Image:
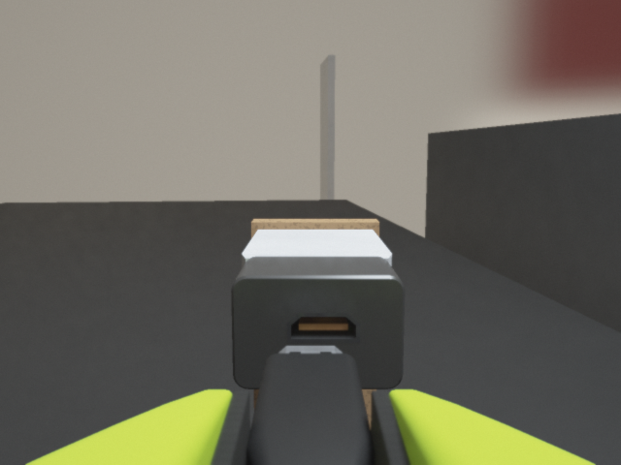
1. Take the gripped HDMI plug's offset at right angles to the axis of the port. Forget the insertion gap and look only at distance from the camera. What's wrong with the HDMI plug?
Too far from the camera.

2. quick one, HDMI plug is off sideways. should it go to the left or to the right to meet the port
to the right
